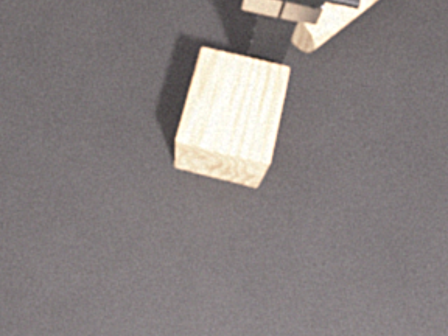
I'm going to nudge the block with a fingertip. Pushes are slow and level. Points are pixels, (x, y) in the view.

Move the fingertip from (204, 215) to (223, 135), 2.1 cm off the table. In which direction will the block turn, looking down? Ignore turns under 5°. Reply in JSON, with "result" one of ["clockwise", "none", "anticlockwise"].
{"result": "none"}
